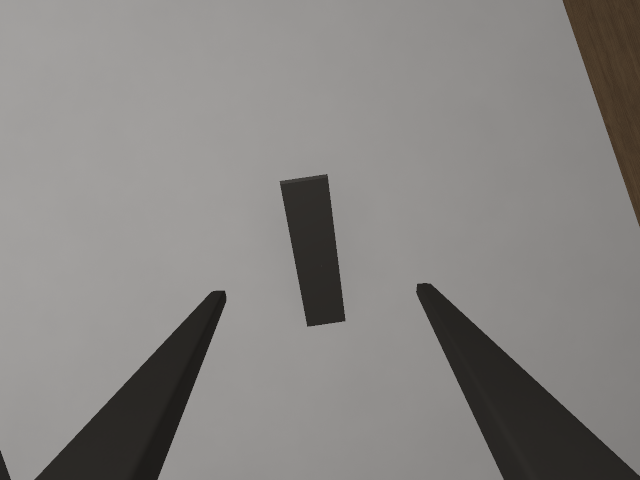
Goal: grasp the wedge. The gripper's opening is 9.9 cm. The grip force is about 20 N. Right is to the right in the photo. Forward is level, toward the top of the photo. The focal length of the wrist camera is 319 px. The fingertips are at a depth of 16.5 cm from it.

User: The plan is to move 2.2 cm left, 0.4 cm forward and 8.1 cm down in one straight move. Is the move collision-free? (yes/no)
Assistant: no
